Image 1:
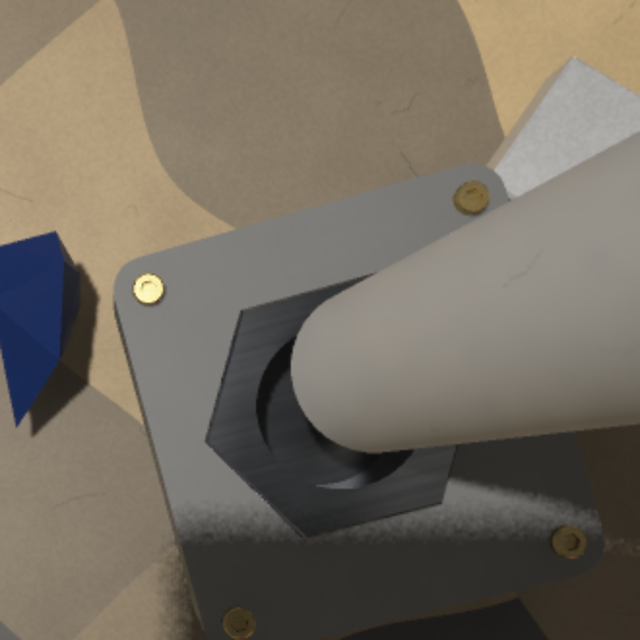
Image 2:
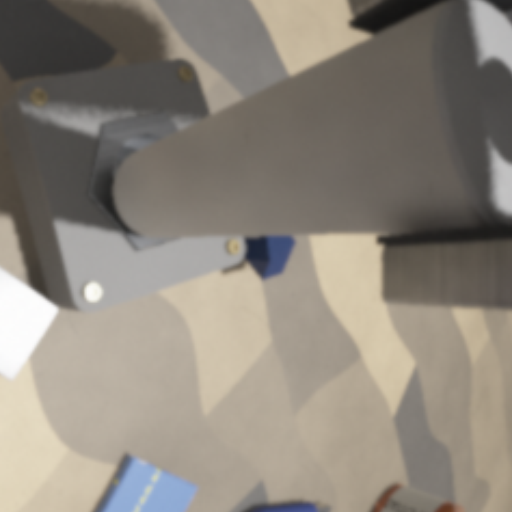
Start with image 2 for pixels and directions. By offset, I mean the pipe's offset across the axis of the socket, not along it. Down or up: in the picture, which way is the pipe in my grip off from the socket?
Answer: down
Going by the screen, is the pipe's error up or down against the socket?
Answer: The error is down on the screen.
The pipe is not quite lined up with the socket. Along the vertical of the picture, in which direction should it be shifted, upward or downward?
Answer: Upward
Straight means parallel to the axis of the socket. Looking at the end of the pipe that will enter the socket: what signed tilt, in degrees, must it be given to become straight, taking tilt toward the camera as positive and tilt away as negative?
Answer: 10°
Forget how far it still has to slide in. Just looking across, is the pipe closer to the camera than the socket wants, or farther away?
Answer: closer
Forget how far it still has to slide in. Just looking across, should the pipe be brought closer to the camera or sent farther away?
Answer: farther away
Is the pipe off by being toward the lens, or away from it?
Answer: Toward the lens, 4.4 mm.
